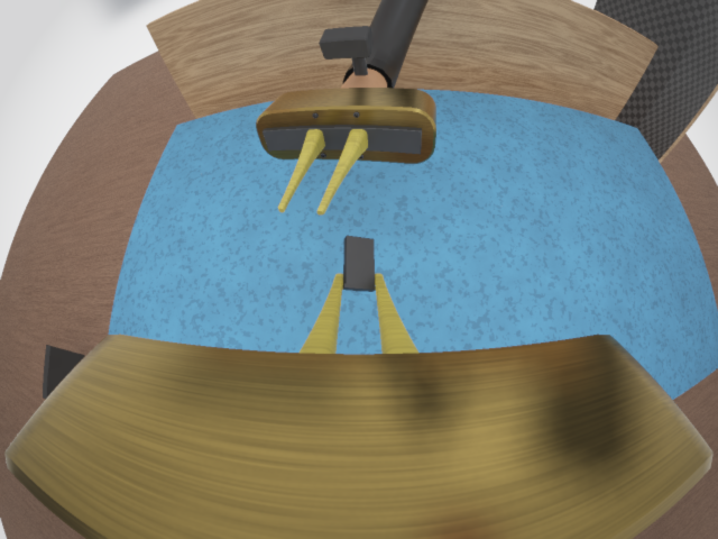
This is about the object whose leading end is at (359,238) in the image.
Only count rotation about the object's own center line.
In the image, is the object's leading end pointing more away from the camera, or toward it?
Away

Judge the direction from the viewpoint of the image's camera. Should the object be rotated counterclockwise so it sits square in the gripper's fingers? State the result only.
Yes
